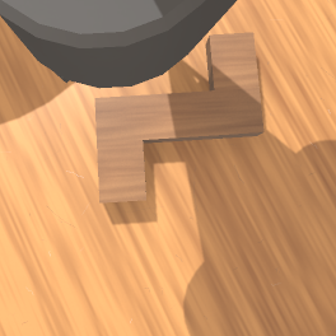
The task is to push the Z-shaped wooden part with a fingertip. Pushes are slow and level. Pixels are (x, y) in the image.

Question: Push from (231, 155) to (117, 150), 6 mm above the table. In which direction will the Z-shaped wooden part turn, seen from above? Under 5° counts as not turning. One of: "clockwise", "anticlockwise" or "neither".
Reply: clockwise
